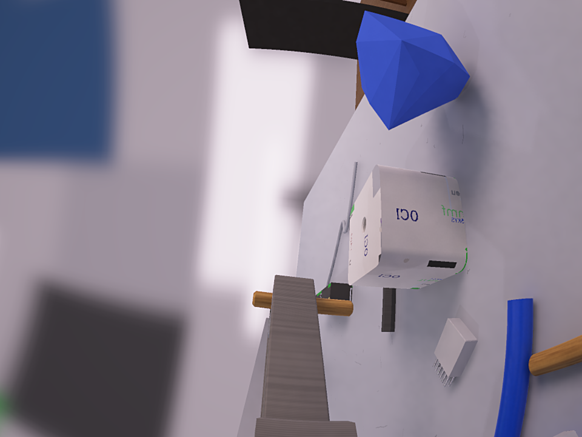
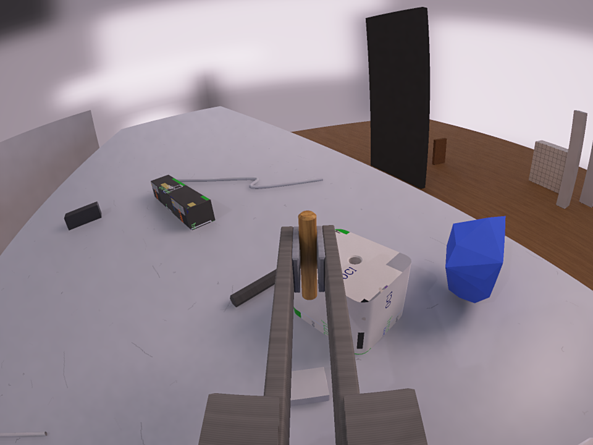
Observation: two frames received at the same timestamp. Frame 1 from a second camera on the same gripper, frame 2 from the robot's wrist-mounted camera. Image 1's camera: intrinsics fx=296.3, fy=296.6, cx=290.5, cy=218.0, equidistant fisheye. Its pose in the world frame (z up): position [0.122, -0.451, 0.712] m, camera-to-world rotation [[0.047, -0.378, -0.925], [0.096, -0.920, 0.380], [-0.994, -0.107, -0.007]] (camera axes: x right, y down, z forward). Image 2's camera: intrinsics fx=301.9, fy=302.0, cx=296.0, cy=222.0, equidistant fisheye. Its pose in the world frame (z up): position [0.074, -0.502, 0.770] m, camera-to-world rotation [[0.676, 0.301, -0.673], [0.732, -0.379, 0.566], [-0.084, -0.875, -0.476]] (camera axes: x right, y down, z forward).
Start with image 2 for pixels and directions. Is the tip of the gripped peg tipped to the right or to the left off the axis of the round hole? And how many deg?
2 deg left

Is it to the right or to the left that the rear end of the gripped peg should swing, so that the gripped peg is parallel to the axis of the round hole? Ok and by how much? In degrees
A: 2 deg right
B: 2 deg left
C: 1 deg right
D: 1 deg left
B

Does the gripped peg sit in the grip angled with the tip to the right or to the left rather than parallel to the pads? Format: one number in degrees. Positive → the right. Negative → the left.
0

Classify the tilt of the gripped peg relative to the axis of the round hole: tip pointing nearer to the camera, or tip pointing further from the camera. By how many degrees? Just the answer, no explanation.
2 deg further

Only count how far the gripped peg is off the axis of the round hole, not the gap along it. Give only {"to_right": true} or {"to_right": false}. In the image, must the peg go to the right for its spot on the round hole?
{"to_right": true}

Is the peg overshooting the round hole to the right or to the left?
left

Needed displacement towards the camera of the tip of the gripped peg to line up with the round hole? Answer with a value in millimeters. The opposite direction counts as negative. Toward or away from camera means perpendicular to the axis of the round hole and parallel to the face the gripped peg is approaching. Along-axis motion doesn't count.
-33.8

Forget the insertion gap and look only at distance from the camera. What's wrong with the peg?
Too close to the camera.
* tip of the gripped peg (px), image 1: [351, 308]
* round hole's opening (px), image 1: [363, 225]
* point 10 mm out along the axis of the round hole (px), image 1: [343, 223]
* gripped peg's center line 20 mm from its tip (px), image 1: [303, 304]
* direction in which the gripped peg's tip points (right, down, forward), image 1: [0.99, 0.13, 0.05]
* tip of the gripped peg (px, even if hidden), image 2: [309, 296]
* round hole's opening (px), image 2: [354, 259]
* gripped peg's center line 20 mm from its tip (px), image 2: [308, 258]
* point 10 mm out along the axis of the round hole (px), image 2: [355, 243]
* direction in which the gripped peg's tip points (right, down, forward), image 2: [0.05, 0.86, 0.51]
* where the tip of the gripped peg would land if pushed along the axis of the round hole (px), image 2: [310, 306]
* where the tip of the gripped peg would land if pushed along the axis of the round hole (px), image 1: [365, 309]

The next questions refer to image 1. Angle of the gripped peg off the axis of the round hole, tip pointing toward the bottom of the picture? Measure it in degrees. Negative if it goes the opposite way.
+1
